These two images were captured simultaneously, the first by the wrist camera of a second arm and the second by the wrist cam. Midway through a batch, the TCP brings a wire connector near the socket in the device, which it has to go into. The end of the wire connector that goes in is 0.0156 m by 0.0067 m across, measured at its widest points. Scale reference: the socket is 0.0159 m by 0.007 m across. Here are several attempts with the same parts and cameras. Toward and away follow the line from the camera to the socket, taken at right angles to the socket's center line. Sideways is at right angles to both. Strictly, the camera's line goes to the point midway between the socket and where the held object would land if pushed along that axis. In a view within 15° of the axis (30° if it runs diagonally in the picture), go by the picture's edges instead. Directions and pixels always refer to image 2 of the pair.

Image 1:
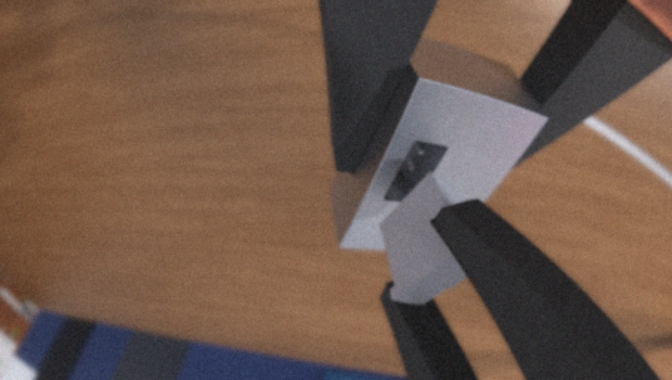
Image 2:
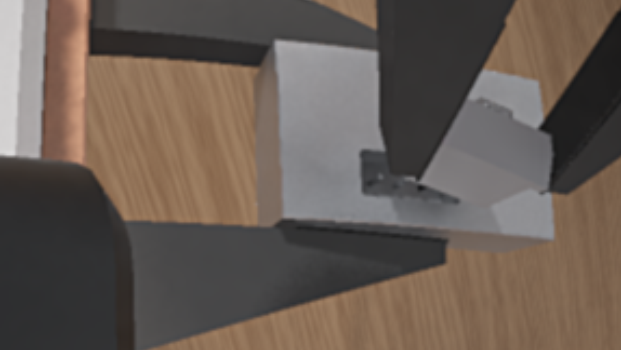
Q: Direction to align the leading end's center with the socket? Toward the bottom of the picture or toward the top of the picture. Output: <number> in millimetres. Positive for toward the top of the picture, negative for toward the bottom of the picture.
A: +1.2

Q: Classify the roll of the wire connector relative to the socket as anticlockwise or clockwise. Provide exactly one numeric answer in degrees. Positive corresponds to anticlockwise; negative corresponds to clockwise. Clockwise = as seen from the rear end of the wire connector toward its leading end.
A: -16

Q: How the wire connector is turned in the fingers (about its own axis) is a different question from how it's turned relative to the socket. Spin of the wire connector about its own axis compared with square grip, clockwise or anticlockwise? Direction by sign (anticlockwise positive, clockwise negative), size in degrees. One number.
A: -16

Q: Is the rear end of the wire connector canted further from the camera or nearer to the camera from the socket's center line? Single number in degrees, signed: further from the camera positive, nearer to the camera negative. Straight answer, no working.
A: -2

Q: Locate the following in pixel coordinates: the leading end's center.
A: x=442, y=169

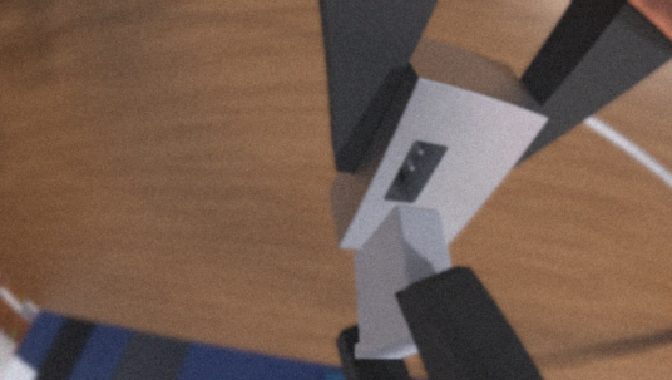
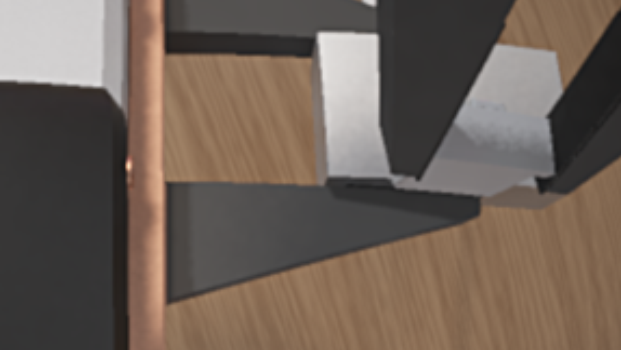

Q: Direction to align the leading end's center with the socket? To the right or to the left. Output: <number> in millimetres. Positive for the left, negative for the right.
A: -5.4

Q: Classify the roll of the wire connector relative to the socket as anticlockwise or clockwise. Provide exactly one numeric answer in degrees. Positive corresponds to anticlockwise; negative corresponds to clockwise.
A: 0

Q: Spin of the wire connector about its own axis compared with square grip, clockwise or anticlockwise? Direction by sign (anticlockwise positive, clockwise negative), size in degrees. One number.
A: 0

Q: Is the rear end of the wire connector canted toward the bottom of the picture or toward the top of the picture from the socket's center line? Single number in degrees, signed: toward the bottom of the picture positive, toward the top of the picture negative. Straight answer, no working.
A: +1

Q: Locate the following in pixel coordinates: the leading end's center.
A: x=442, y=169

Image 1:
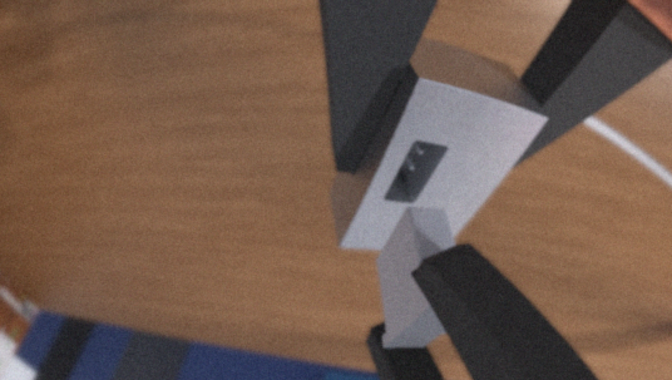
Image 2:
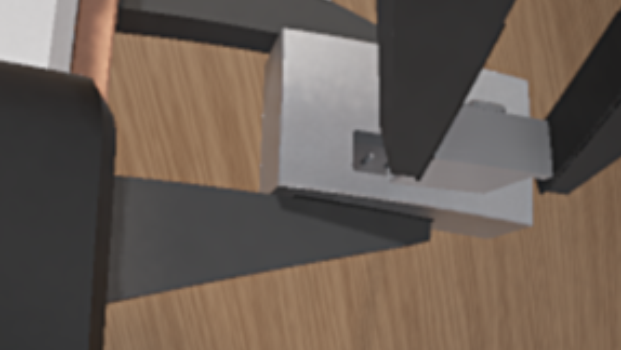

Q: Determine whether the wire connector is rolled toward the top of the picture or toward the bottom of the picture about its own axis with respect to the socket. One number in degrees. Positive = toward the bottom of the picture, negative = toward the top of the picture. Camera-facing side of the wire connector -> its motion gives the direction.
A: +4

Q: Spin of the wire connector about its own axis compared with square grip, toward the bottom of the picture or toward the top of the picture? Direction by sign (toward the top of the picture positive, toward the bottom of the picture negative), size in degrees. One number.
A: 0

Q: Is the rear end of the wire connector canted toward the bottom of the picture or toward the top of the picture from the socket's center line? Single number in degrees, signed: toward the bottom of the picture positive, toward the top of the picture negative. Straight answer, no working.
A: +1

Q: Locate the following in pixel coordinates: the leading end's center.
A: x=437, y=166

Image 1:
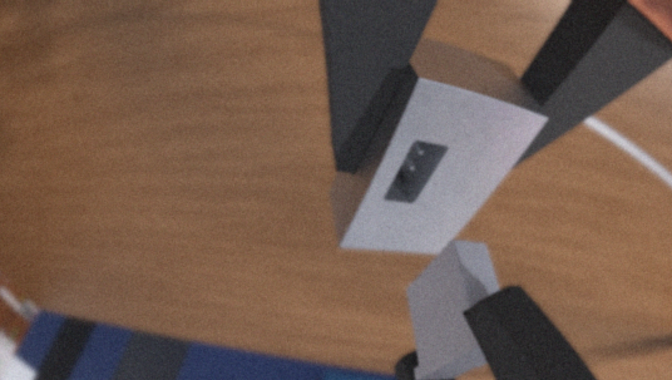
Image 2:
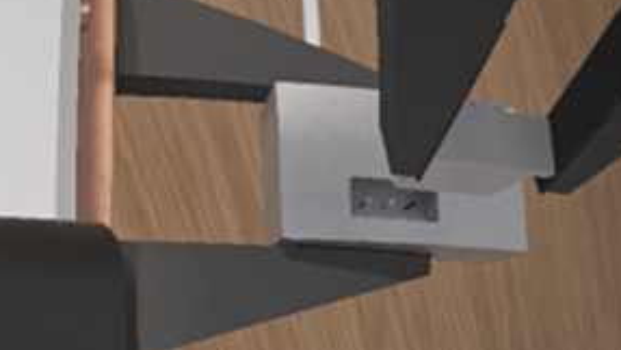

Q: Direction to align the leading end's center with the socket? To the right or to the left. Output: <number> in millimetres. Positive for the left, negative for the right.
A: 0.0

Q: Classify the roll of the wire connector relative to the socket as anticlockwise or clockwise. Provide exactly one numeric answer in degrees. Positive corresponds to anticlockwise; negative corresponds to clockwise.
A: 0

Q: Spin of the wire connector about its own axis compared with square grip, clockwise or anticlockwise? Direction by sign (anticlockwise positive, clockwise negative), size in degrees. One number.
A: 0

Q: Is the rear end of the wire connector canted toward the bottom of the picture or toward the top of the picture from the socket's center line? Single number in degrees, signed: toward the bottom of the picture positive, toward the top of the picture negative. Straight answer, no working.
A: 0

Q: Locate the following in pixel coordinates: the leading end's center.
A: x=442, y=169

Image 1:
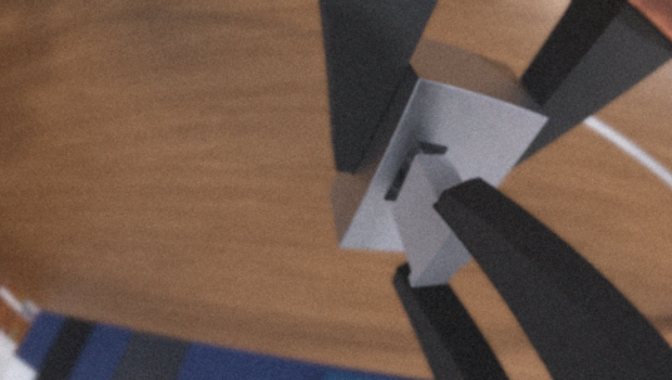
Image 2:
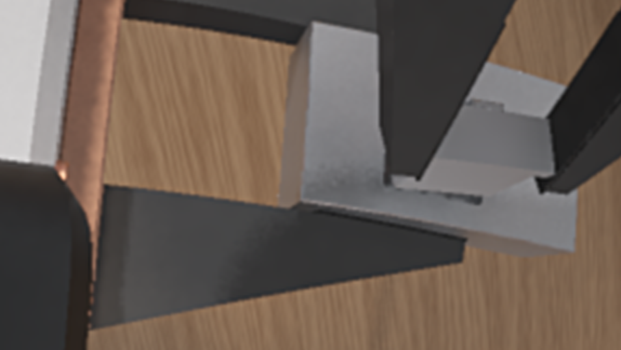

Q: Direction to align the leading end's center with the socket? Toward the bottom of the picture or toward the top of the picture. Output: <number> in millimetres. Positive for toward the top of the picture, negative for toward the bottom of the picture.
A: -0.1

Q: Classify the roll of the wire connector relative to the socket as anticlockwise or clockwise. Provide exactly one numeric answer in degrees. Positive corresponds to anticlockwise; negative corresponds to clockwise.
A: +6

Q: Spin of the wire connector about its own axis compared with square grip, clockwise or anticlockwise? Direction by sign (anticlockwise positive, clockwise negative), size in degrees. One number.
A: 0

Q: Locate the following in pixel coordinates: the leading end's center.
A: x=442, y=169

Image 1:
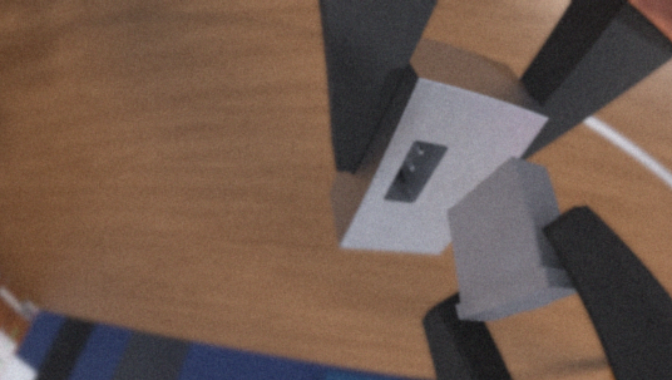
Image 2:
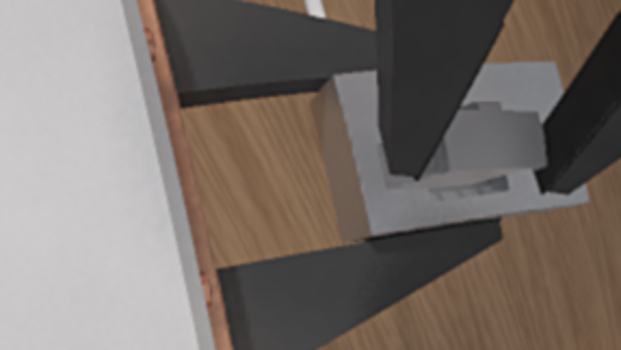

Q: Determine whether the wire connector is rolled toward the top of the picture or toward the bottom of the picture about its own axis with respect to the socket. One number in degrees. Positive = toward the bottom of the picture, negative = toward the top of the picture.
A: -1

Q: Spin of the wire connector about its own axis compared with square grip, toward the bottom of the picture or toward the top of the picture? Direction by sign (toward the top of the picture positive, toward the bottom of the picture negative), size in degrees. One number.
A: -11

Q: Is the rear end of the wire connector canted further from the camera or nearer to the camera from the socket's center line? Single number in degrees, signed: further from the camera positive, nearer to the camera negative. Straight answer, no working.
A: +11

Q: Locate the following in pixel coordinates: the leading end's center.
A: x=426, y=164
